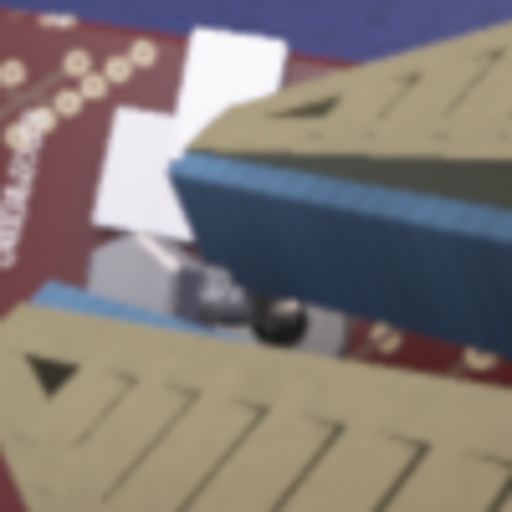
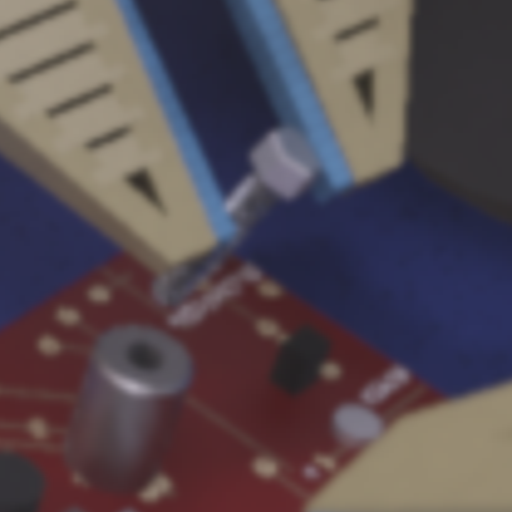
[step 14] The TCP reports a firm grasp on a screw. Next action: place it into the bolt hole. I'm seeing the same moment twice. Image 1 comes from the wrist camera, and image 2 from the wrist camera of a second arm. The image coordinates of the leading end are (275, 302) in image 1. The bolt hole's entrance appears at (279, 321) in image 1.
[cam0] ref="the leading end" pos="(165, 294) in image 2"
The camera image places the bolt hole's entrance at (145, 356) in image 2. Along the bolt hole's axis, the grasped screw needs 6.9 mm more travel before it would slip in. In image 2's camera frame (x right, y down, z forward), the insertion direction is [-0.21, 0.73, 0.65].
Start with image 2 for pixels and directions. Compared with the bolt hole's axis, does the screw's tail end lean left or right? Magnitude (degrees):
Right, 20.6°
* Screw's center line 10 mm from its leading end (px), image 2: (236, 217)
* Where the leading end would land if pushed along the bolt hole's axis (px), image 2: (145, 356)
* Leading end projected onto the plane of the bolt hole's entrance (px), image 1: (279, 321)
